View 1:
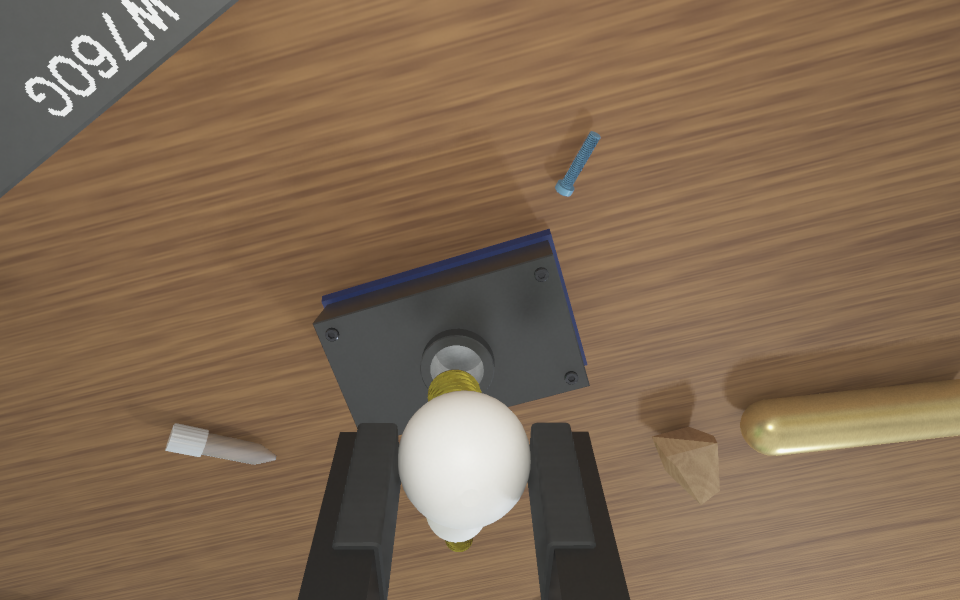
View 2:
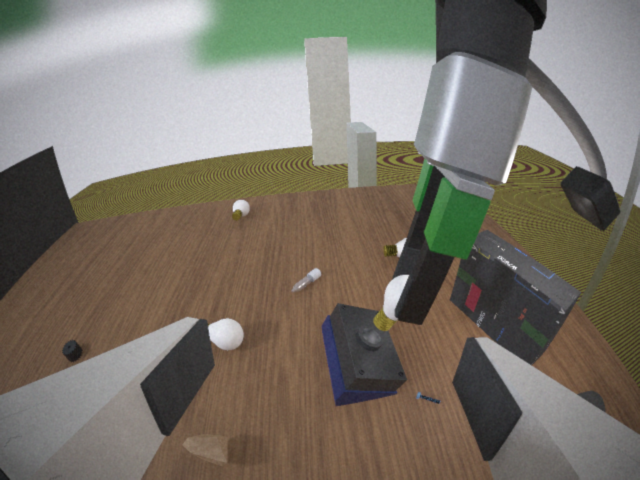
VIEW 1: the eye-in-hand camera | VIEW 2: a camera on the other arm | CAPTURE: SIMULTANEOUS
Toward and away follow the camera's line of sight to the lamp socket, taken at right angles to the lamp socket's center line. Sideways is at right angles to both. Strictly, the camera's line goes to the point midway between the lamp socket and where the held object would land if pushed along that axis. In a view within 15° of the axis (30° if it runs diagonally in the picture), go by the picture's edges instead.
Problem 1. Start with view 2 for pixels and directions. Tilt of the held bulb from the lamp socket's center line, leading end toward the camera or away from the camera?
away

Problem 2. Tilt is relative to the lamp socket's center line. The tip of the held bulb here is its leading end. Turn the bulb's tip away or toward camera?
toward

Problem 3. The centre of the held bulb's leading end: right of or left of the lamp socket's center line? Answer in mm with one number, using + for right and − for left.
+0.3

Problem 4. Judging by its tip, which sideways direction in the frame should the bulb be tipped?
Right

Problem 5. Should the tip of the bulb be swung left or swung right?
It should be swung right.
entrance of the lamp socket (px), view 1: [457, 370]
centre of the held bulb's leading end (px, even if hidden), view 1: [453, 392]
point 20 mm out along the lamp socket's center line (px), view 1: [453, 398]
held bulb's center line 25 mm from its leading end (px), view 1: [460, 433]
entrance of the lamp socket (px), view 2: [371, 336]
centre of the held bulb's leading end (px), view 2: [381, 323]
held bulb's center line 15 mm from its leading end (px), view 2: [390, 313]
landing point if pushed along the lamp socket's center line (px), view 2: [371, 336]
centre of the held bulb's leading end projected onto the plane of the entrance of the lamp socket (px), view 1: [457, 369]
